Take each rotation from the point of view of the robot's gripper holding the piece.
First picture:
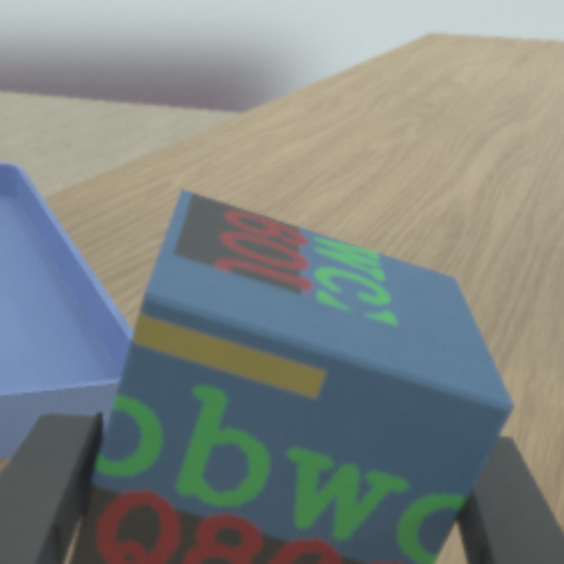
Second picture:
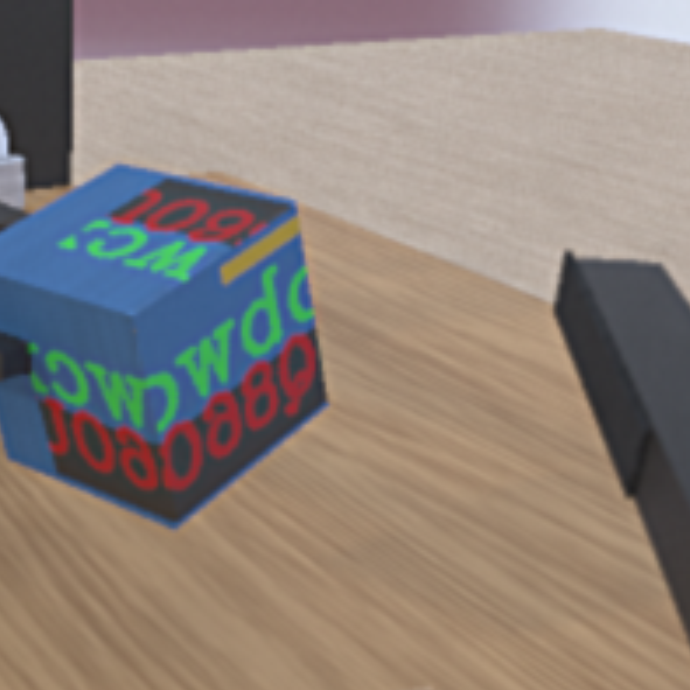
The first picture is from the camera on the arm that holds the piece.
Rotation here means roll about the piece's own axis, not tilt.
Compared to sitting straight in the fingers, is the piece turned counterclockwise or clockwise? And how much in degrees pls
Clockwise, 15.9 degrees
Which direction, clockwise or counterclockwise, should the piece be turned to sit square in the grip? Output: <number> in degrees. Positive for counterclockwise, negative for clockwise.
15.9
